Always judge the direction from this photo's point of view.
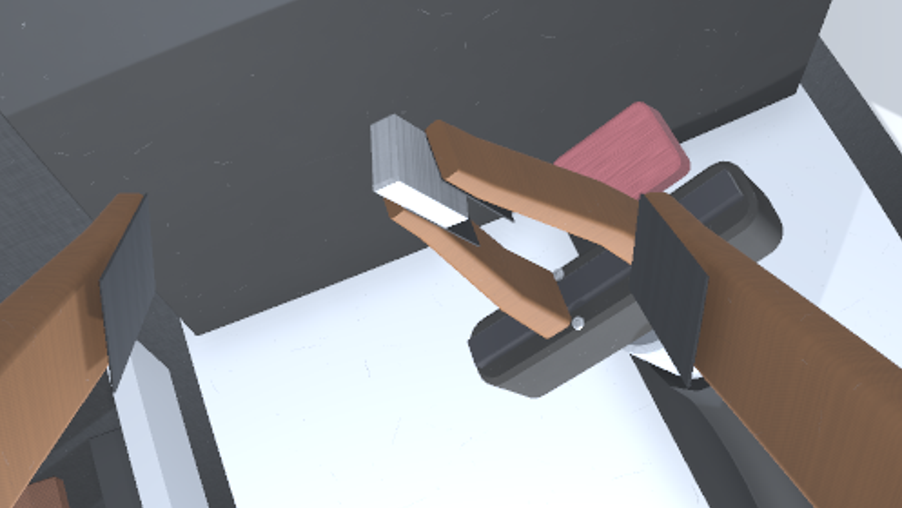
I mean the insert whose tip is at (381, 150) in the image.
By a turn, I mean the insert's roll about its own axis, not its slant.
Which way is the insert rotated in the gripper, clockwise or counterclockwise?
Clockwise
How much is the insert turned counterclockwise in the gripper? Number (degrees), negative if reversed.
-15
